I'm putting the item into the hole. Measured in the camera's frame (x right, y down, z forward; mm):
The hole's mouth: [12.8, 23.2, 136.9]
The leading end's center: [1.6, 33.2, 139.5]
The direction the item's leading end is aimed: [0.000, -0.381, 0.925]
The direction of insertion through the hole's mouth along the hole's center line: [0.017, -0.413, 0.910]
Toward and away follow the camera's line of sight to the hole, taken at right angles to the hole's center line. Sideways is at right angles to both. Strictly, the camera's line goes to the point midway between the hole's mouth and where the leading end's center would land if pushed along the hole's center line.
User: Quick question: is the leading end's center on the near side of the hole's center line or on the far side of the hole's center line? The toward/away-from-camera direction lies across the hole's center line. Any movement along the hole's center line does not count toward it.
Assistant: far side
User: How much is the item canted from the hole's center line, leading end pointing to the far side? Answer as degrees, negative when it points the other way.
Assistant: 2
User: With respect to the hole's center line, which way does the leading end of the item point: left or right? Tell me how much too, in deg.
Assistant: left, 1 deg
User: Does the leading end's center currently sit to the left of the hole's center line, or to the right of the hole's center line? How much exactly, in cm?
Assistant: left, 1.18 cm
